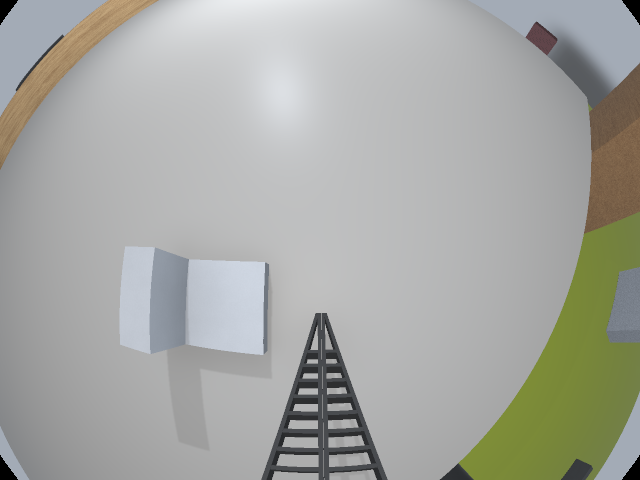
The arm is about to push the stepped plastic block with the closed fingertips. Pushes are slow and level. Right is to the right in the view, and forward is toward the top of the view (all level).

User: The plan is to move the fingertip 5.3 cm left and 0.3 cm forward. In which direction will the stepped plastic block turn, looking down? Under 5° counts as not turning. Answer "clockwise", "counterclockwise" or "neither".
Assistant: neither
